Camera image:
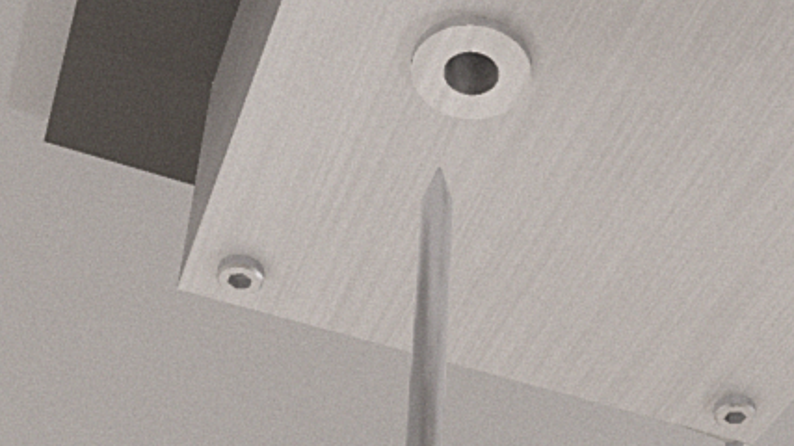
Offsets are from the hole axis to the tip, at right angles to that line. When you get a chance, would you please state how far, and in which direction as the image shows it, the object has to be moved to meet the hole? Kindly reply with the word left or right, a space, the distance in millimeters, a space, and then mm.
right 2.4 mm

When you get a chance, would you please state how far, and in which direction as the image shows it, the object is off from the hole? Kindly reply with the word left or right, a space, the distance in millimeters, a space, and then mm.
left 2.4 mm
